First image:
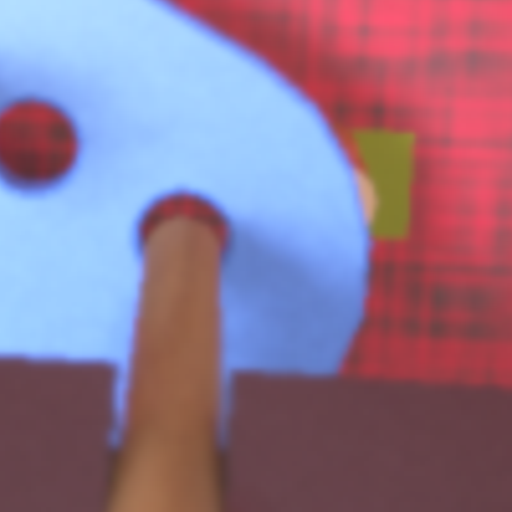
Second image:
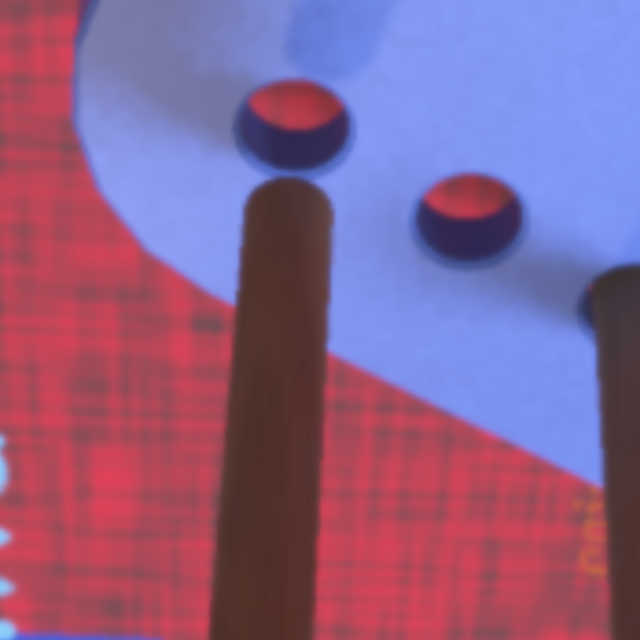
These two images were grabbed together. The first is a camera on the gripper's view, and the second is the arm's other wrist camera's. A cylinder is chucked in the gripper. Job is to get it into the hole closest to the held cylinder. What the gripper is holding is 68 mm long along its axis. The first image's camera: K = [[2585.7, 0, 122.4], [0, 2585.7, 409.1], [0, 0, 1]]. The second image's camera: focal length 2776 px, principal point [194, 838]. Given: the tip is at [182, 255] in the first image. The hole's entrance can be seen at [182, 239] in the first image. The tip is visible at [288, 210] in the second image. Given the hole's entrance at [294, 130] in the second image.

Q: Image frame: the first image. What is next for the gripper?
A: It's lined up and straight, so guide it straight in.

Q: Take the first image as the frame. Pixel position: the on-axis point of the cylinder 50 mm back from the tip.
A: [167, 480]

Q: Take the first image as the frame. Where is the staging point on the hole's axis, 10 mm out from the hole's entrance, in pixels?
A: [180, 270]

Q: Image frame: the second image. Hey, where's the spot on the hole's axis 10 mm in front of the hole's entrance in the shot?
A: [287, 245]

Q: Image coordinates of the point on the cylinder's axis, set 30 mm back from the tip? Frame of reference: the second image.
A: [262, 616]

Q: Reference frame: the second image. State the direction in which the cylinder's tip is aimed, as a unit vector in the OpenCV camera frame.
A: [0.06, -0.75, 0.65]

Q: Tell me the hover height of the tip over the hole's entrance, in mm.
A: 6.7 mm

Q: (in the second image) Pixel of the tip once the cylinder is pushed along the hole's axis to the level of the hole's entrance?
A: [293, 134]

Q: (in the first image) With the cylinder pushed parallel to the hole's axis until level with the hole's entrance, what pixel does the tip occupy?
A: [183, 235]

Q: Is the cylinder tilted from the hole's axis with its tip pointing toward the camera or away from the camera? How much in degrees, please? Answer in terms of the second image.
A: away, 0.1°
